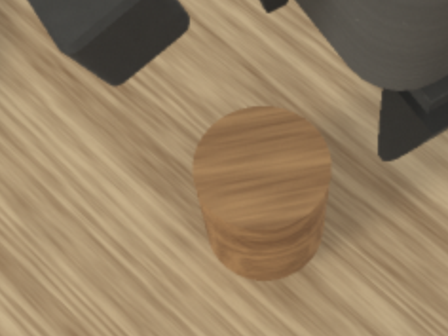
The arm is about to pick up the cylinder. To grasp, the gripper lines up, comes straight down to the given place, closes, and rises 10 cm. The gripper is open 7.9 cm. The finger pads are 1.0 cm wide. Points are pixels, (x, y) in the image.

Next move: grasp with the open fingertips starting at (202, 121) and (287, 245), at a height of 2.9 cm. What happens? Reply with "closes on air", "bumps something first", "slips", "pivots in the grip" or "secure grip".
bumps something first
